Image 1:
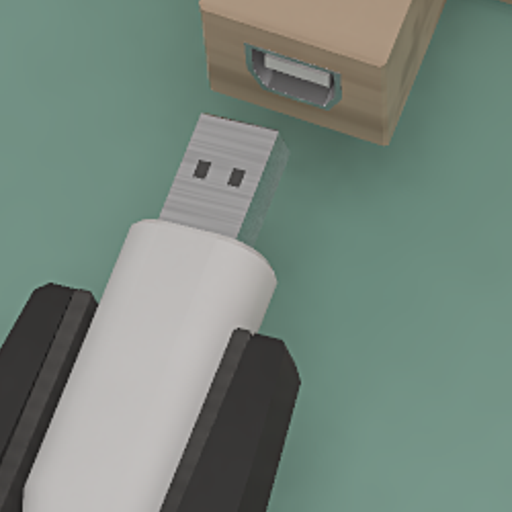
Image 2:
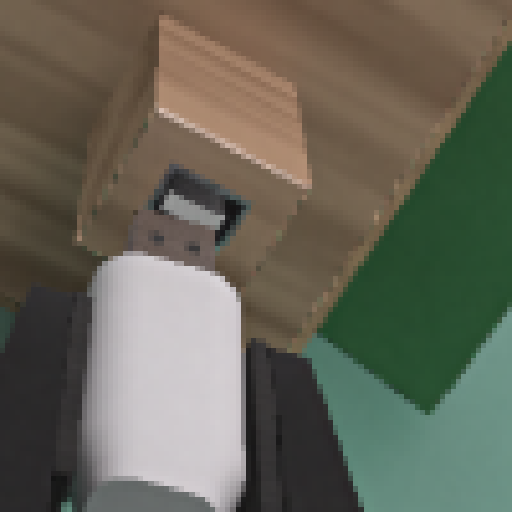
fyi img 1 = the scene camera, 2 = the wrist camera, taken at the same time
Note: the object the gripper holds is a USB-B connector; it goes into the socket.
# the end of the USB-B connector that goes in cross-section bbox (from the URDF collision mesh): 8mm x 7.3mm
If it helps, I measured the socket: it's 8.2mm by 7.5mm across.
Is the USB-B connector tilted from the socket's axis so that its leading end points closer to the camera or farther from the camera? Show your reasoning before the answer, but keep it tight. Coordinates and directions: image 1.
Leading end at [250, 138]
30 mm back along its center line: [136, 422]
If it were straight, that would be at [134, 418]
The difference has a component of 3.8 px farther from the camera
At about 3.44 px/mm, that's 3.8 / 3.44 = 1.1 mm
Its tail end leans asin(1.1 / 30) = 2° that way, so its leading end points closer to the camera
Answer: closer
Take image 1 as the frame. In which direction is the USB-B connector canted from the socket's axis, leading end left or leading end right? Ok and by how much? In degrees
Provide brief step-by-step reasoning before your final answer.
Leading end at [250, 138]
30 mm back along its center line: [136, 422]
If it were straight, that would be at [134, 418]
The difference has a component of 3.7 px right
At about 10.97 px/mm, that's 3.7 / 10.97 = 0.3 mm
Its tail end leans asin(0.3 / 30) = 1° that way, so its leading end points left
Answer: left, 1 degree
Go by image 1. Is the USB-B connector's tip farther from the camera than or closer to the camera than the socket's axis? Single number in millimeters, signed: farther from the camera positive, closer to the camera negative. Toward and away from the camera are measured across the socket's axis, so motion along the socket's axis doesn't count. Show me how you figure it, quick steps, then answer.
Image 1: leading end at [250, 138], socket at [294, 79]
Image 2: leading end at [166, 247], socket at [192, 216]
Let g be the gap along the axis, d the offset away from image 1's camera, and s the offset to the right in image 1
s ≈ -1.6 mm
In image 1 it looks 6.7 mm out along the axis: 0.91 g + 0.4 d = 6.7
In image 2 it looks -2.6 mm across the axis (right is positive): -0.66 d + 0.75 s = -2.6
Solving: g = 6.4 mm, d = 2.1 mm
Answer: 2.1
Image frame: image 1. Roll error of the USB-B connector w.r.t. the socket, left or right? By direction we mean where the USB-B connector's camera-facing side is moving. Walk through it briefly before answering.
Across its leading end, its midline runs from [212, 129] to [289, 147]
Matched to the socket, that would run from [210, 125] to [290, 150]
So it's rolled about 12° left
Answer: left
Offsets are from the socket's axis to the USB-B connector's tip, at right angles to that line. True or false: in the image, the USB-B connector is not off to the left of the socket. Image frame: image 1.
False
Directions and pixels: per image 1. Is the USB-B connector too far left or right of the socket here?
left
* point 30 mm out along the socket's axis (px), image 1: [179, 357]
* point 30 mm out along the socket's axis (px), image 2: [193, 360]
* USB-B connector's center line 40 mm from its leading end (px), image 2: [153, 482]
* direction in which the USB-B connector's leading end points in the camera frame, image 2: [0.00, -0.50, 0.87]
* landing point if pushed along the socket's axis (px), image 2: [166, 221]
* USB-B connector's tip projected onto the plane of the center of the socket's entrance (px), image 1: [274, 80]
